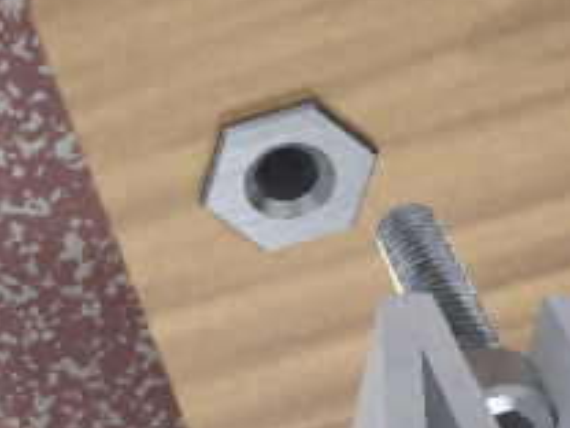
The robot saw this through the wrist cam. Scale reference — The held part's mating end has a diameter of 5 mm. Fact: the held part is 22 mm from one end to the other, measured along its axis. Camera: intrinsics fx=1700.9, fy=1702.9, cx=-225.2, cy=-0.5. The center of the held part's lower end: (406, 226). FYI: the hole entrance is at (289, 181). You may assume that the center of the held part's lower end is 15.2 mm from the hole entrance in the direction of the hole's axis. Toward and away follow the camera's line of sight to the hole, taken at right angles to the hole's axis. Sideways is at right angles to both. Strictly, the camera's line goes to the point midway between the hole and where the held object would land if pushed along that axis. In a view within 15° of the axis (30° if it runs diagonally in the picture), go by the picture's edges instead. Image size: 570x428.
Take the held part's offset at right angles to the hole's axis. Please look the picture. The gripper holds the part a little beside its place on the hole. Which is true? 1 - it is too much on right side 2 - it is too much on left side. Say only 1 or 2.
1
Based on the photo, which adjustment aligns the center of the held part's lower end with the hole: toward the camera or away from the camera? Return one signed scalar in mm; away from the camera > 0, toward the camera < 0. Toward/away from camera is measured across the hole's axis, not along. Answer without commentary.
2.7
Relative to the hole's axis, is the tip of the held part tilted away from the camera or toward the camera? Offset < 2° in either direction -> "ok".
toward
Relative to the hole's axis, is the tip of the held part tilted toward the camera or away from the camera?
toward
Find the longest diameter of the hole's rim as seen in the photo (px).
66 px
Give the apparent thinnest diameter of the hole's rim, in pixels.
53 px
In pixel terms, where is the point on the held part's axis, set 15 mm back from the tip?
(466, 357)
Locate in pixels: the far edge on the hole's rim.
(301, 205)
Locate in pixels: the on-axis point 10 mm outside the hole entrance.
(316, 247)
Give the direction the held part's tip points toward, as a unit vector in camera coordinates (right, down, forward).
[0.03, -0.50, 0.86]
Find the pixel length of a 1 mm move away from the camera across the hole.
9.5
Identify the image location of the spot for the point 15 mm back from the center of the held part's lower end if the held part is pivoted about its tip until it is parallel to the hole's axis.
(466, 346)
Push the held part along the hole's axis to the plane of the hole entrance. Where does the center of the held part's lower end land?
(356, 127)
